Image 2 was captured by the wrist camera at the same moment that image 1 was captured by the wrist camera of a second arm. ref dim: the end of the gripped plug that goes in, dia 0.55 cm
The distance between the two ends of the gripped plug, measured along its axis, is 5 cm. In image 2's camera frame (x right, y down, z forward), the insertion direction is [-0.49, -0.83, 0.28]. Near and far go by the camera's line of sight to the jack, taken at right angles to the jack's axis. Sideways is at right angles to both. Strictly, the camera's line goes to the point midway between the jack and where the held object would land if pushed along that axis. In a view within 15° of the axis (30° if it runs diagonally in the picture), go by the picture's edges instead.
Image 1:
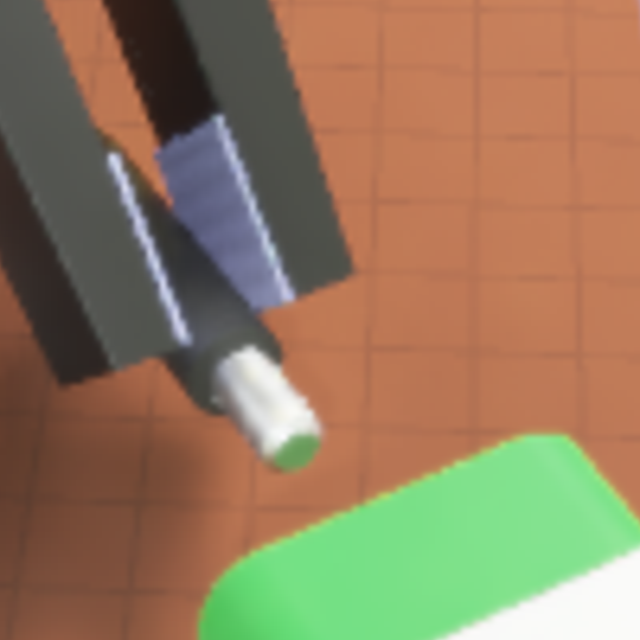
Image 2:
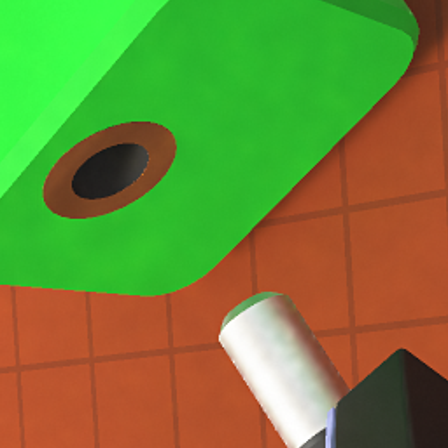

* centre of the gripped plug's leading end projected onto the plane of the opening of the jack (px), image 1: (385, 572)
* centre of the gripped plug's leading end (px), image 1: (297, 451)
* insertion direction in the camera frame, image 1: [0.48, 0.62, -0.62]
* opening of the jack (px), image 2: (110, 171)
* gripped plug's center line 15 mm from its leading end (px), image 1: (214, 344)

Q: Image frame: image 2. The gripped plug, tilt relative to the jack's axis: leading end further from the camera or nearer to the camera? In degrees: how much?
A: 8° nearer

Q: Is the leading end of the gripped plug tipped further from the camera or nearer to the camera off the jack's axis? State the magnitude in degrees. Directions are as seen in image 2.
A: 8° nearer

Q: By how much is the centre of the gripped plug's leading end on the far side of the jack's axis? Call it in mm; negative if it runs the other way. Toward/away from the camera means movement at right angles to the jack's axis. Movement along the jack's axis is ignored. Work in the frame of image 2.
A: +0.6
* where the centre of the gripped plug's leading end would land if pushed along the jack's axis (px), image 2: (155, 151)
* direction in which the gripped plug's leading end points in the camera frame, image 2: [-0.54, -0.83, 0.14]
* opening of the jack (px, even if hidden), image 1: (415, 540)
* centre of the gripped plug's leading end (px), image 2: (247, 308)
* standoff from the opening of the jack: 13.7 mm
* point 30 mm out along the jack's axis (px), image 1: (227, 288)

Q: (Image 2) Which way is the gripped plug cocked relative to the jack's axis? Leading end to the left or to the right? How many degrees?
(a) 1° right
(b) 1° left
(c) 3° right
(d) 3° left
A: d

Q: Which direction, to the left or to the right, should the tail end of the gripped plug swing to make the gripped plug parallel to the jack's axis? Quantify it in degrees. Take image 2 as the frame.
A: 3° left
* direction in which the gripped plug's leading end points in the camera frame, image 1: [0.44, 0.53, -0.72]

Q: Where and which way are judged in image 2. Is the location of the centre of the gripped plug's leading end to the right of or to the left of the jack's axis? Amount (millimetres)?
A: 3.4 mm right

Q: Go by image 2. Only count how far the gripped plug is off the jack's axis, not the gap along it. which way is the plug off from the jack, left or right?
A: right

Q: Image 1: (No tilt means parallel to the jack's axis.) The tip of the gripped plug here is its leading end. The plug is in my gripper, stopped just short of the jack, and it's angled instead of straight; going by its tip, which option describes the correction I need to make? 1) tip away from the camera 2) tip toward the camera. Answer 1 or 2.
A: 1

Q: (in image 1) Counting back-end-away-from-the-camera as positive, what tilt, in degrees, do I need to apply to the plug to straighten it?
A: -8 degrees
